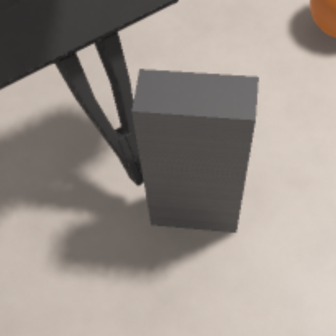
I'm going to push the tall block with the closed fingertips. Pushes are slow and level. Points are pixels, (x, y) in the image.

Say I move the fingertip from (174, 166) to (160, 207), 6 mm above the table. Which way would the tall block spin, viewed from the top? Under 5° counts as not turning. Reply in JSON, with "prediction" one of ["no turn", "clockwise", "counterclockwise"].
{"prediction": "counterclockwise"}
